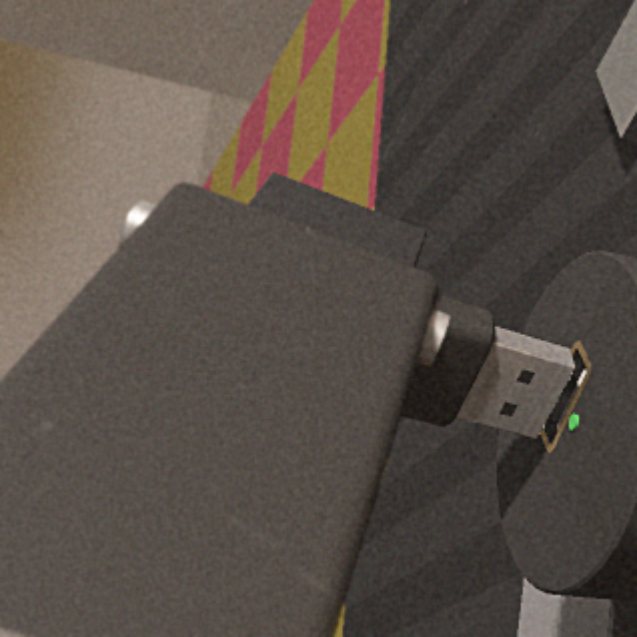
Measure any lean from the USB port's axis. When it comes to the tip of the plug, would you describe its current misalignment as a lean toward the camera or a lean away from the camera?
Toward
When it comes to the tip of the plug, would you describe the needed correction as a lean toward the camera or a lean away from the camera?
Away
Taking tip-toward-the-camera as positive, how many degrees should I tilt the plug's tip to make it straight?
-3 degrees
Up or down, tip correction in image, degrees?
Up 6°
